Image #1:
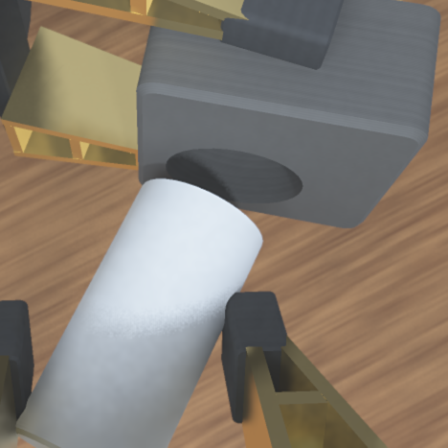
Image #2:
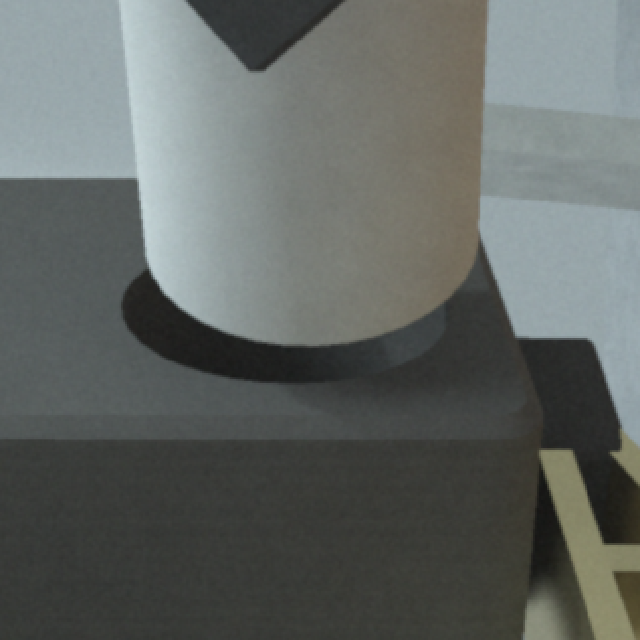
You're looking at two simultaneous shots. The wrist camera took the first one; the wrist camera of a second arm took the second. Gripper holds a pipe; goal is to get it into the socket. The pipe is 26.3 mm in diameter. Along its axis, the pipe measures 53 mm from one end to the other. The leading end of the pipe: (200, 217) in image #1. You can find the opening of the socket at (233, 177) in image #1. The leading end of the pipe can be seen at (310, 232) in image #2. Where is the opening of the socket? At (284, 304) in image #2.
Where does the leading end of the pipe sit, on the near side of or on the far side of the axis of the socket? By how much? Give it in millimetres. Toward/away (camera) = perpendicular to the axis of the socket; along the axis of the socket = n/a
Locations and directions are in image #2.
near side, 5 mm

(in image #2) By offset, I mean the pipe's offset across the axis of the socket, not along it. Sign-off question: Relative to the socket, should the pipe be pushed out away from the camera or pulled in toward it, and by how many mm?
Out away from the camera, 5 mm

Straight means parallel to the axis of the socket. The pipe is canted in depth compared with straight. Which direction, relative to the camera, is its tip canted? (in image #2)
Away from the camera

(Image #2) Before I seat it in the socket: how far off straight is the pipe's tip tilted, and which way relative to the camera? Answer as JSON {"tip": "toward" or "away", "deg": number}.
{"tip": "away", "deg": 15}

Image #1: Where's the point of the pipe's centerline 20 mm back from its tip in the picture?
(156, 304)

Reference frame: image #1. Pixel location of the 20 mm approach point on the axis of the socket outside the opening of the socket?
(215, 273)

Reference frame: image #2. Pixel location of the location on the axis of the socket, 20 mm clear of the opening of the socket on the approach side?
(288, 78)

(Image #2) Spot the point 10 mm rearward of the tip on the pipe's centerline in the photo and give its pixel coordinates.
(307, 130)

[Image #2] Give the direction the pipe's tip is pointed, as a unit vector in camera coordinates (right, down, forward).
[0.06, 0.79, 0.61]

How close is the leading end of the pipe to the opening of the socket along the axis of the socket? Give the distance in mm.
9 mm

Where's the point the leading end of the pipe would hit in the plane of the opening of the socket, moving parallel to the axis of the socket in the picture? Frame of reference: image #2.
(307, 331)

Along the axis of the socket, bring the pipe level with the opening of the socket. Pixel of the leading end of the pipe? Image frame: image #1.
(208, 176)
